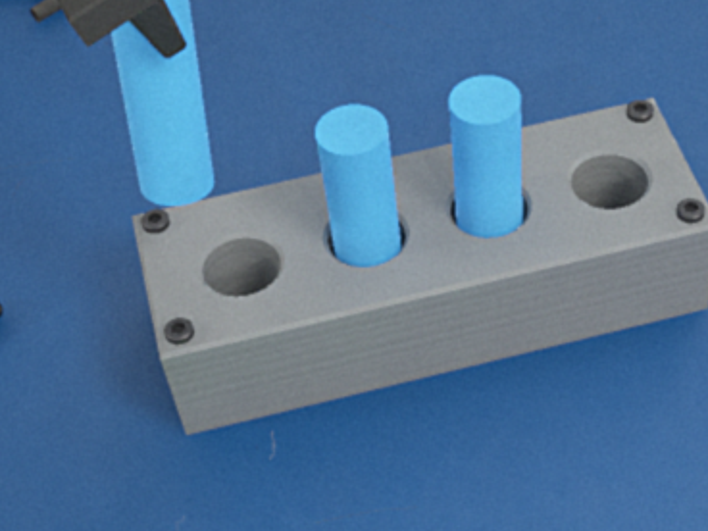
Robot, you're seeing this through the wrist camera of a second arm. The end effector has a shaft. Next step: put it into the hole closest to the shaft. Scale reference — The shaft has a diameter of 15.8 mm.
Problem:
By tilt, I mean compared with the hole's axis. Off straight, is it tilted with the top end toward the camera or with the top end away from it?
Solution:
Top away

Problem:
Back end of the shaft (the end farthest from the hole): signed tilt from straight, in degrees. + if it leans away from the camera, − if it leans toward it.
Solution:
7°

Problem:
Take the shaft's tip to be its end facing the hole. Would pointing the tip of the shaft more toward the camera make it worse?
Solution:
Yes

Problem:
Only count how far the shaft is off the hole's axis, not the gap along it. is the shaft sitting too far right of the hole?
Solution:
no

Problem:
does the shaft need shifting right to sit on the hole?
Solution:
yes

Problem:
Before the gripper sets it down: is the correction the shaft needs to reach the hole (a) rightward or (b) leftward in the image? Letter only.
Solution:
a

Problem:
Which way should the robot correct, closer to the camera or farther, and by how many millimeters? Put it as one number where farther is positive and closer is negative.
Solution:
+1.6 mm

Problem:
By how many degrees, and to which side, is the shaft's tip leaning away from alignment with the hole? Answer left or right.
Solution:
5 degrees, left

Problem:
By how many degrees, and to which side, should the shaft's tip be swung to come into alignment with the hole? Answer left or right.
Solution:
5 degrees, right
